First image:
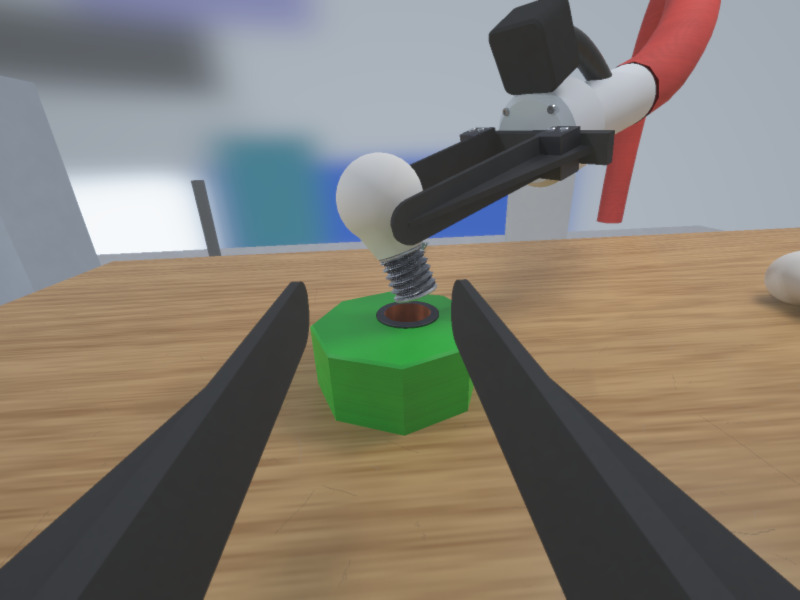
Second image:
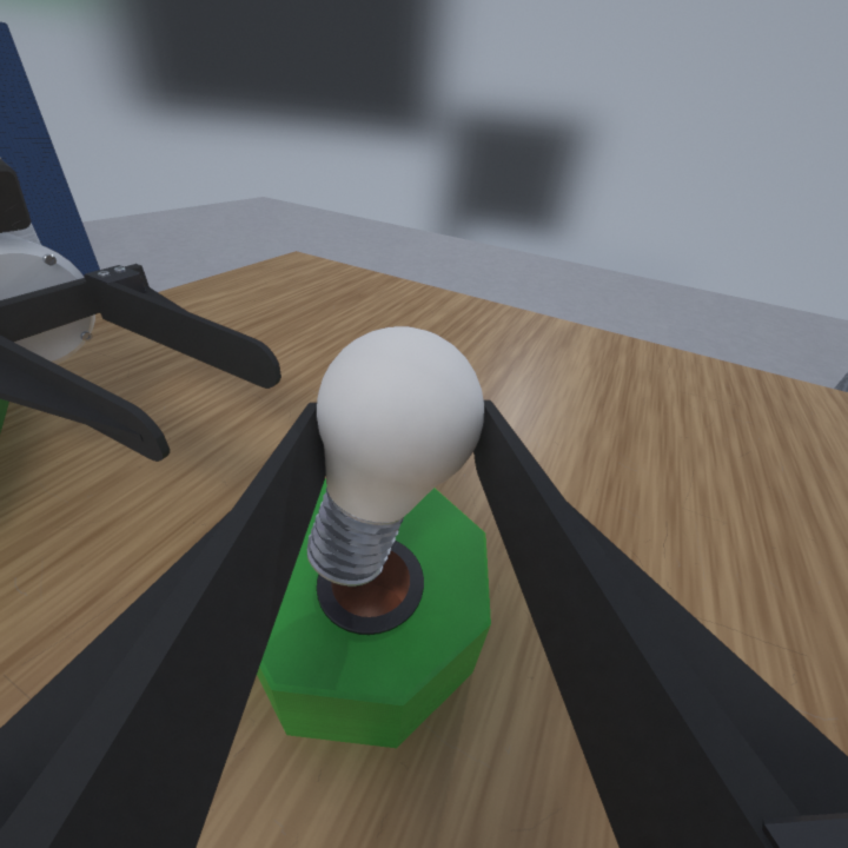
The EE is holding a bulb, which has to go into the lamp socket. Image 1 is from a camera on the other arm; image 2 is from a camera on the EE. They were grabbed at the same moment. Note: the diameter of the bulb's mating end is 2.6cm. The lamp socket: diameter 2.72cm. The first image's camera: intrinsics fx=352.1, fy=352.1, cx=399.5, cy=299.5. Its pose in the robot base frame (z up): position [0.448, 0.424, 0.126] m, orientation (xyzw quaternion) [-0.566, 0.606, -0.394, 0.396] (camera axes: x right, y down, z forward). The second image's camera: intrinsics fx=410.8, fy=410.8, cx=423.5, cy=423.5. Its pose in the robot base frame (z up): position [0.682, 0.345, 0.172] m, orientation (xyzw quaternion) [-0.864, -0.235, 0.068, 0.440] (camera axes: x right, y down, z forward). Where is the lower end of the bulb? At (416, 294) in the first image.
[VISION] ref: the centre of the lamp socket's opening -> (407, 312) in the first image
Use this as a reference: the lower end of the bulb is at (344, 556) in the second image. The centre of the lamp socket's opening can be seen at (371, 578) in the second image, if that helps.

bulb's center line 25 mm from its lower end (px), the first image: (400, 252)
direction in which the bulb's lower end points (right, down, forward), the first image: [0.36, 0.90, 0.23]
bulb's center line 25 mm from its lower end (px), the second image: (368, 495)
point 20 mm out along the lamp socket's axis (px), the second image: (371, 543)
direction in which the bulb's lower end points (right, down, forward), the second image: [-0.36, 0.86, 0.37]
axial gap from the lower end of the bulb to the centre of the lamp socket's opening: 13.9 mm
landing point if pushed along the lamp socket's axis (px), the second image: (345, 580)
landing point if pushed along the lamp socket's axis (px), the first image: (417, 316)
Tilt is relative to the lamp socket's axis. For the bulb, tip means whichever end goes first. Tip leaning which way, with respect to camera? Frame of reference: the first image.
Toward the camera.
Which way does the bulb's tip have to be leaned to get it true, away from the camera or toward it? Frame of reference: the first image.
Away
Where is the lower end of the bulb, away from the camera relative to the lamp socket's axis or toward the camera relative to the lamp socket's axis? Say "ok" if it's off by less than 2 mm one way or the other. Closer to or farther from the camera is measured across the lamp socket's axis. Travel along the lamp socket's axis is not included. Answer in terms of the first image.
toward
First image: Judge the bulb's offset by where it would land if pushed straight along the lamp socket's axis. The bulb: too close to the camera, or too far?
Too close
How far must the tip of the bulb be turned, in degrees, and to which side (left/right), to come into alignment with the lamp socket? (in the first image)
19.5 degrees, left
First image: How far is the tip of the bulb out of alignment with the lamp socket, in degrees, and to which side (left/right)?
19.5 degrees, right
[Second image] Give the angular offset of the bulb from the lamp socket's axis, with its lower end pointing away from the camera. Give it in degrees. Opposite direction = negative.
-10.9
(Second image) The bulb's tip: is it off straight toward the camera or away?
Toward, by 10.9°.
